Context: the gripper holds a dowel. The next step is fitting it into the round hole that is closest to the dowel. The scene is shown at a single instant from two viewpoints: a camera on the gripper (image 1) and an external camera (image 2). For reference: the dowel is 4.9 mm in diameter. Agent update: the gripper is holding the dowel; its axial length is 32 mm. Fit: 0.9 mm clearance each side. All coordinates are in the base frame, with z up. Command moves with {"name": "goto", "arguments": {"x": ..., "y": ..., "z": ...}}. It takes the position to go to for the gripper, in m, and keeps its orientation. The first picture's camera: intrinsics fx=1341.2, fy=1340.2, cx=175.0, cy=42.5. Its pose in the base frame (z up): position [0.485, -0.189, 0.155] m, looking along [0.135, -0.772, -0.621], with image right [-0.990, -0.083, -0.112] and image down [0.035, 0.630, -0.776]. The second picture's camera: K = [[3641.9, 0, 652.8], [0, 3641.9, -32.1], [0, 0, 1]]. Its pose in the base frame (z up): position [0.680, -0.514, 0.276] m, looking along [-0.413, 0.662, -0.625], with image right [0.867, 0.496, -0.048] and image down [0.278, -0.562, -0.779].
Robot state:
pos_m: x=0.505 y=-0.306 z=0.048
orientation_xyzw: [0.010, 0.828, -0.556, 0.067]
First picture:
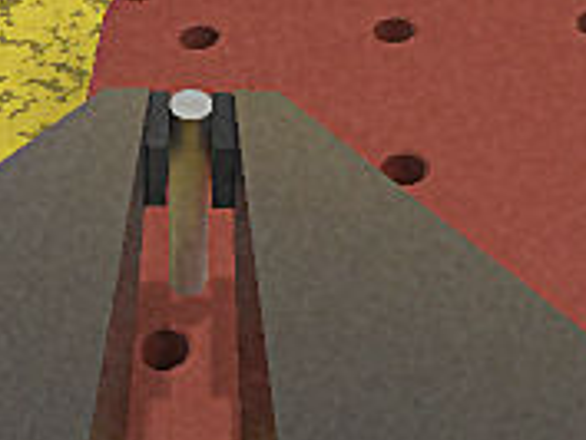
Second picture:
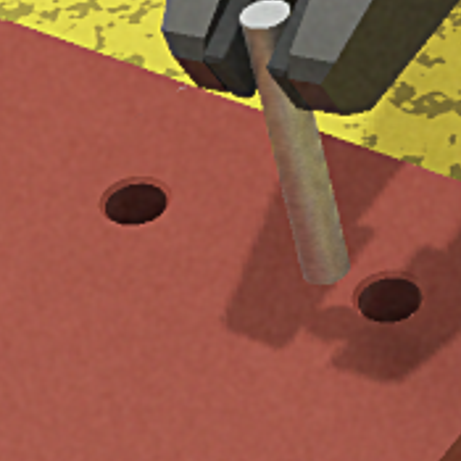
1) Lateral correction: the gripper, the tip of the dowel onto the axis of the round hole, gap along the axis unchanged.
{"name": "goto", "arguments": {"x": 0.508, "y": -0.301, "z": 0.048}}
